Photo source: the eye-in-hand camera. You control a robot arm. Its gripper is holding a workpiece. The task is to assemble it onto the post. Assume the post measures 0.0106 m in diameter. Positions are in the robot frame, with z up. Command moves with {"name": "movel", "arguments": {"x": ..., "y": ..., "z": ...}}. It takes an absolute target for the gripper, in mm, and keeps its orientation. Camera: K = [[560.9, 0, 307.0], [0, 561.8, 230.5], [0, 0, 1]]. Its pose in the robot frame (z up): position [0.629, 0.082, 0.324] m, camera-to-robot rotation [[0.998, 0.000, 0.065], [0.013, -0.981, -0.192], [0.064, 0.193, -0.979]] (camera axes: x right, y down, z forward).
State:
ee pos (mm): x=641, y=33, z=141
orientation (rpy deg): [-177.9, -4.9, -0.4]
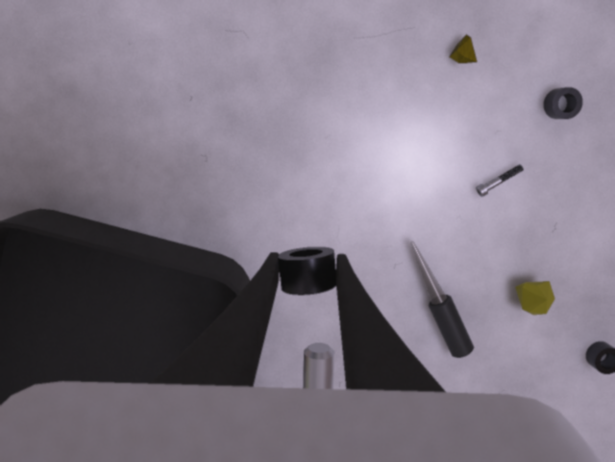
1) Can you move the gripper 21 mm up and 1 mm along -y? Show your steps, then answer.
Now at x=641, y=33, z=141
Move by x=0, y=-1, z=21
x: 641 + 0 = 641
y: 33 - 1 = 32
z: 141 + 21 = 162
=> {"name": "movel", "arguments": {"x": 641, "y": 32, "z": 162}}
